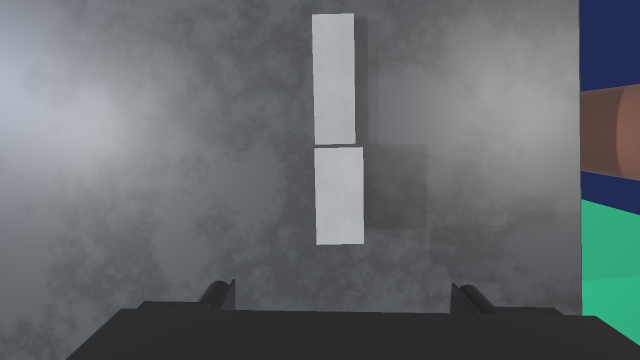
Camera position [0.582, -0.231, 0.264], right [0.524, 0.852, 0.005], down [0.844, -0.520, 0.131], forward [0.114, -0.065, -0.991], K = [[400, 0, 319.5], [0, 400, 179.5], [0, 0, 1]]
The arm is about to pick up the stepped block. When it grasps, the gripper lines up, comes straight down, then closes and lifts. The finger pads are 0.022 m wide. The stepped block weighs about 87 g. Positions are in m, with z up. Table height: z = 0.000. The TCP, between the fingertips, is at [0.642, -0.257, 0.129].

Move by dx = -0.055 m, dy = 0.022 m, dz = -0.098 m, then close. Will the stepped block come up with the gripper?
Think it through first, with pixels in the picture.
Open fingertips: [250, 136] and [381, 138]
Their height above the table: 0.031 m
Way in: clear.
The fingers overlap it by 0.025 m from their tips.
Width at the pads: 0.025 m
Once gripped, the pads press on it head-on.
Weight: about 87 g
Center of mass: [336, 161], 0.008 m horizontally from the middle of where it's gripped
The pads can hold that.
Answer: Yes

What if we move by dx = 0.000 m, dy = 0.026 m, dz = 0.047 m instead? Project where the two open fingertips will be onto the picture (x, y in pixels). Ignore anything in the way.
[286, 345] and [611, 350]

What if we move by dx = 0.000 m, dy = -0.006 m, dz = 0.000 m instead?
[221, 316] and [434, 320]

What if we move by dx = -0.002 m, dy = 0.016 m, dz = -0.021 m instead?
[276, 261] and [464, 264]

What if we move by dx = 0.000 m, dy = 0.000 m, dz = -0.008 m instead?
[240, 299] and [442, 302]
